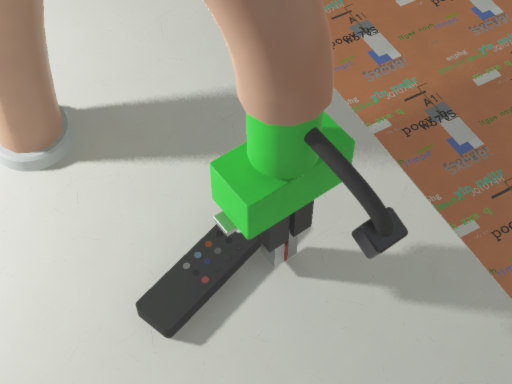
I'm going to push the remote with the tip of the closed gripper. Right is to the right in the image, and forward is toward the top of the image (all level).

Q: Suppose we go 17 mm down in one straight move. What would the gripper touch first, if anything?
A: The table
